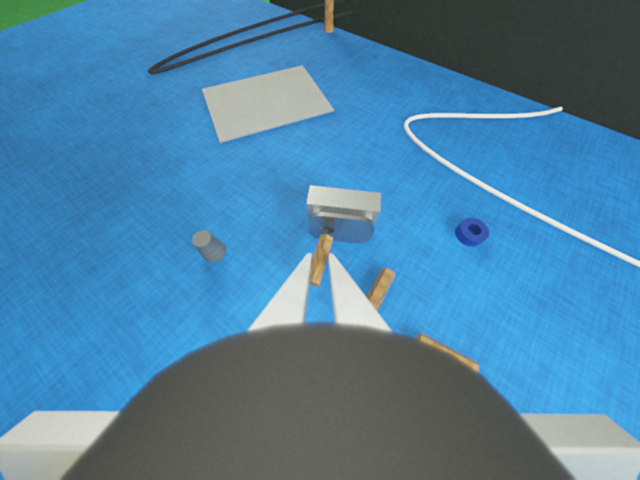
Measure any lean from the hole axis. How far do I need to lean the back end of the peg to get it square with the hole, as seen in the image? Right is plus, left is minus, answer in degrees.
9°

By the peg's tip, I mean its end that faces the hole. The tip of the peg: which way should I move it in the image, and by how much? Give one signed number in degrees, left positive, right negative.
9°
